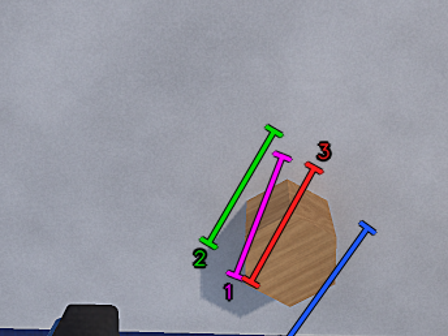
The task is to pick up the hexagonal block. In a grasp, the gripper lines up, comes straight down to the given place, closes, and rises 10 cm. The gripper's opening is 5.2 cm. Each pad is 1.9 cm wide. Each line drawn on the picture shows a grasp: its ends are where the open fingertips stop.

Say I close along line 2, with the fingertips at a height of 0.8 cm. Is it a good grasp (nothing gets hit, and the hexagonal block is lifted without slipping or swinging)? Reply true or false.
false
